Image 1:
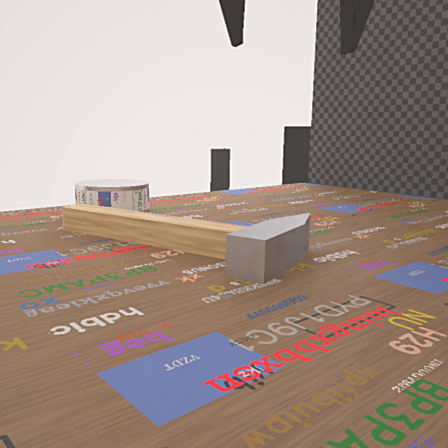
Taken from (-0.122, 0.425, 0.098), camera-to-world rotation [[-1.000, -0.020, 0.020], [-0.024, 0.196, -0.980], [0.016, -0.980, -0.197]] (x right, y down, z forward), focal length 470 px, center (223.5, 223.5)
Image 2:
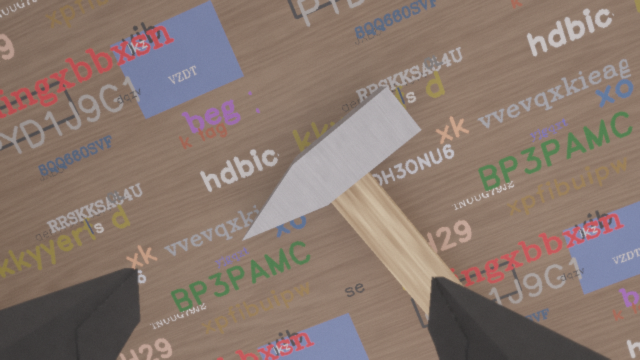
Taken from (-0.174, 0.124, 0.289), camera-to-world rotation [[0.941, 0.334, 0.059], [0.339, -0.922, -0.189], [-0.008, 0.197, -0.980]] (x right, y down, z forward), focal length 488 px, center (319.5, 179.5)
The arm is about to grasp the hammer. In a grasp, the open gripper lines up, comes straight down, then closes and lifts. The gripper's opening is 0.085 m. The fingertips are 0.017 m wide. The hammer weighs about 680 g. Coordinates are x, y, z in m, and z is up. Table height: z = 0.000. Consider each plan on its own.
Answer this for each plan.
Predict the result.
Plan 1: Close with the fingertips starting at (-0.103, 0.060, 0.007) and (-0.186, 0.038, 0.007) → A finger hits the hammer on the way in.
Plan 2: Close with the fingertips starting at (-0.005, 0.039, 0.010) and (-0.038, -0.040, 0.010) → It swings in the fingers, since they grip too far from its center of mass.
